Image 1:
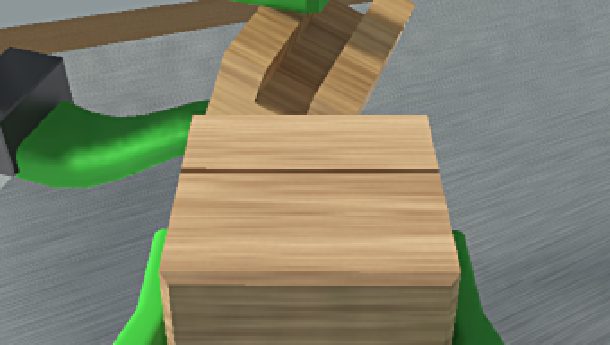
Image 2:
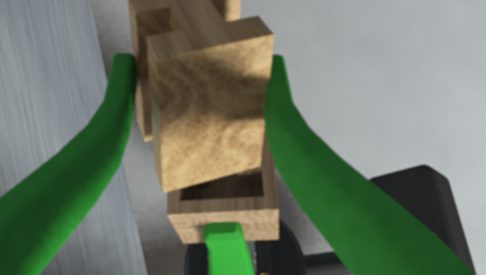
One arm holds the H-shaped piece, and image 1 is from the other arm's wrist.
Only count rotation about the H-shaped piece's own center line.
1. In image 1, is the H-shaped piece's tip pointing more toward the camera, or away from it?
toward

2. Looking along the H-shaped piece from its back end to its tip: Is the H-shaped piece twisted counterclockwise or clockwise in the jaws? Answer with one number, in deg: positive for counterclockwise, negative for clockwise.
20

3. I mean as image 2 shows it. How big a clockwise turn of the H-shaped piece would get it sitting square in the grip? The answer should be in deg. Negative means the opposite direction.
20

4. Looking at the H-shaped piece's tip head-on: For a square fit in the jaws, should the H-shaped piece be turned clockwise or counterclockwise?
counterclockwise

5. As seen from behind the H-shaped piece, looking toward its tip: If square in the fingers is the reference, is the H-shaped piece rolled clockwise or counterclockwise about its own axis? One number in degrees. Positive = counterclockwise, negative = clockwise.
20
